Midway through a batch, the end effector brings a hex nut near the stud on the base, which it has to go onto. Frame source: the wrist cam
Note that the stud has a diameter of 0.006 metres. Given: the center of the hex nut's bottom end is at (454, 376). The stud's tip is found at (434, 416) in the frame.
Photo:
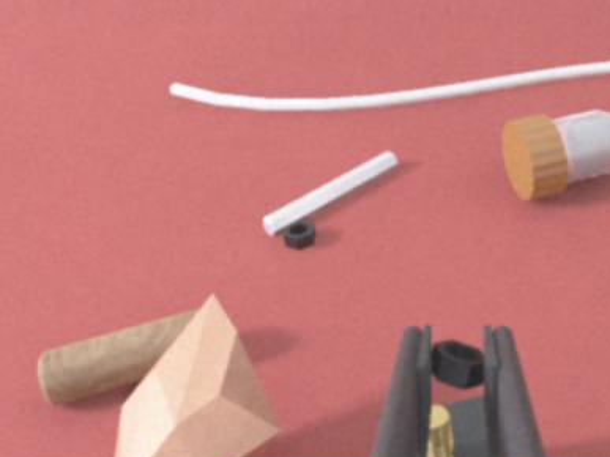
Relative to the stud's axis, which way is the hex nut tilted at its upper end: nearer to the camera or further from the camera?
Further
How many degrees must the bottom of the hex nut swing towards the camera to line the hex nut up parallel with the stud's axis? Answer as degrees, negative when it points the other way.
-20
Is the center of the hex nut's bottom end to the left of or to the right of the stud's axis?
Right
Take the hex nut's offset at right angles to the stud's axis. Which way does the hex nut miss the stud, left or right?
right
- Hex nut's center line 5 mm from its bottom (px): (461, 352)
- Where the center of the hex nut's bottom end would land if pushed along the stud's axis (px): (457, 412)
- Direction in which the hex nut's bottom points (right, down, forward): [-0.25, 0.96, 0.12]
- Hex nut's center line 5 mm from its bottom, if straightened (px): (452, 357)
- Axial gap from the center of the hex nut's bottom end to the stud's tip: 10 mm
